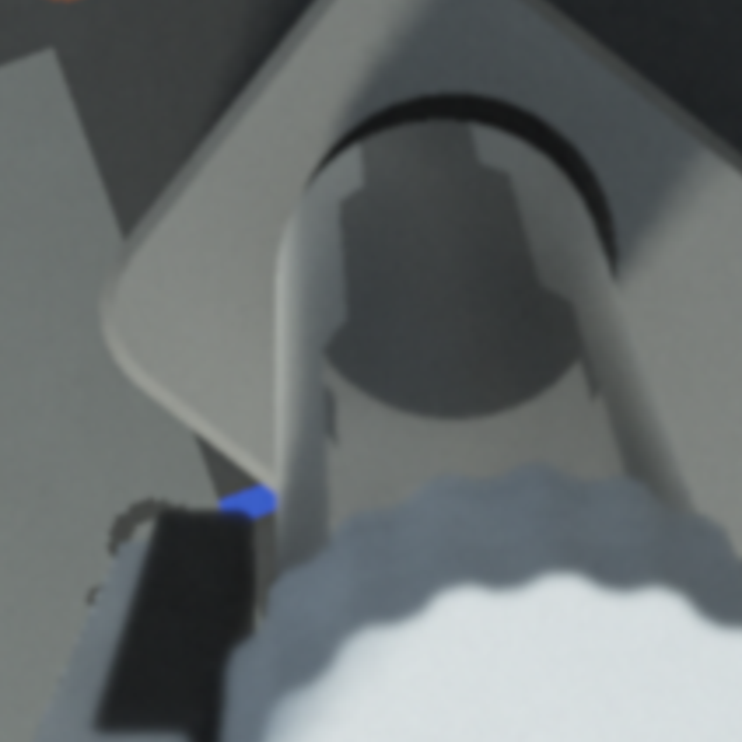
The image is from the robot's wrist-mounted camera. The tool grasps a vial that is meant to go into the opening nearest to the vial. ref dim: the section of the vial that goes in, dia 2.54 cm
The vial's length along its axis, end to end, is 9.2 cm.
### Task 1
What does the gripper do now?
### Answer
Swing the vial's back end 3 deg left and 14 deg toward the top of the picture, pivoting on its tip. Move the vial 1.2 mm right and 1.1 mm toward the top of the picture. Then guide it straight in.
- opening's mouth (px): x=453, y=256
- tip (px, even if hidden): x=438, y=272
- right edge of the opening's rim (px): x=617, y=255
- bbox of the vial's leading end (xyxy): [293, 133, 582, 409]
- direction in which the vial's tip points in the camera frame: [-0.08, -0.23, 0.97]
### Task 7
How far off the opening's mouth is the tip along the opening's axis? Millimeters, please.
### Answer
Unclear from nearly end-on: probably 0 to 13 mm. A look from the side would help.
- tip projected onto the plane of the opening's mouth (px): x=438, y=270
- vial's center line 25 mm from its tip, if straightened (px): x=441, y=300
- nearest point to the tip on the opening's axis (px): x=454, y=258
